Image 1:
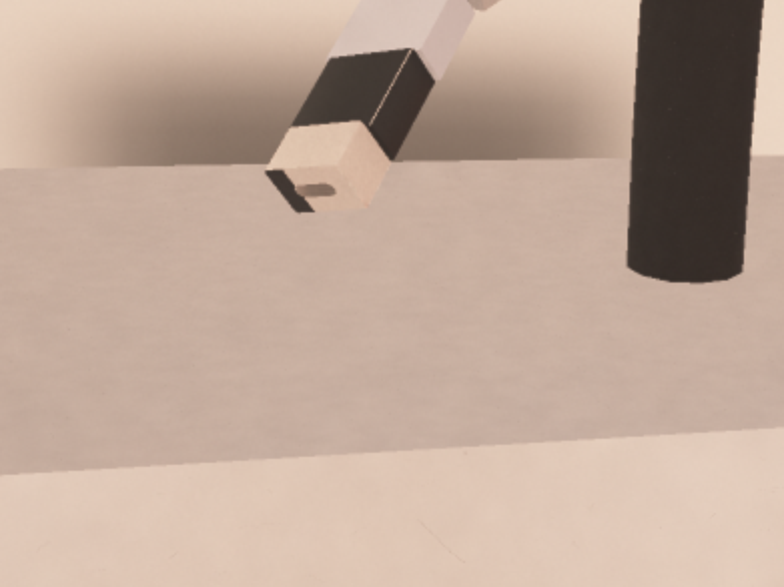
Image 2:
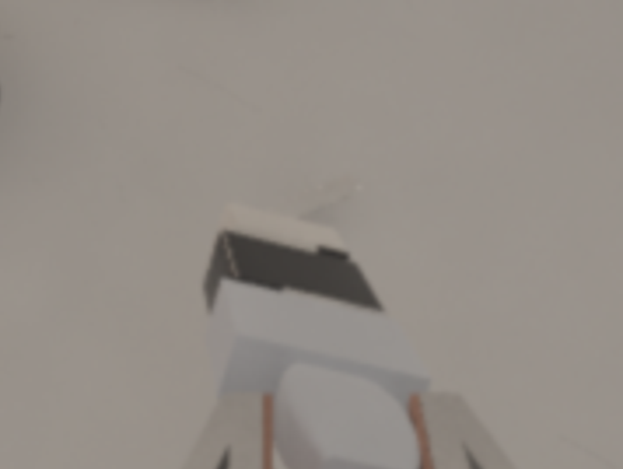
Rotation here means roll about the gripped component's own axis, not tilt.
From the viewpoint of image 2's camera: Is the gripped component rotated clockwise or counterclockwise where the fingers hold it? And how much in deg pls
Clockwise, 16°
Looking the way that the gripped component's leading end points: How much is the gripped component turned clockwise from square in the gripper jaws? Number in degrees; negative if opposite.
16
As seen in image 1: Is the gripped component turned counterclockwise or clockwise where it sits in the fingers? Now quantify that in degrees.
Counterclockwise, 16°
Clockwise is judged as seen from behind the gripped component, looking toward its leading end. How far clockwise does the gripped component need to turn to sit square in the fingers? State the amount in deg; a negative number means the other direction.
-16
